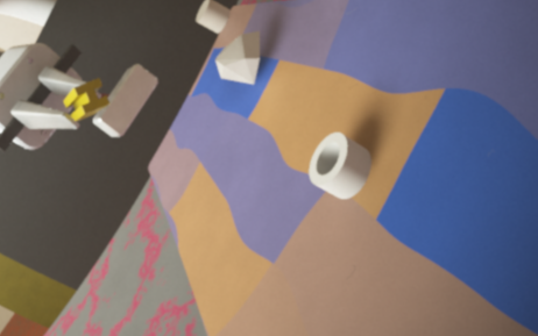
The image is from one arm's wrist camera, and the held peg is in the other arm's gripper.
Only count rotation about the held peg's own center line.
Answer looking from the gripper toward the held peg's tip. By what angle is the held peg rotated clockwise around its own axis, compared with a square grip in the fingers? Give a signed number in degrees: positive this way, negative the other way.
-31

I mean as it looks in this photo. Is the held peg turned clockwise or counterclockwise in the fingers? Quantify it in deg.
31 deg clockwise

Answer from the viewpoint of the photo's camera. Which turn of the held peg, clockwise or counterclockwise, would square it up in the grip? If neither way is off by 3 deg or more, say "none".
Counterclockwise
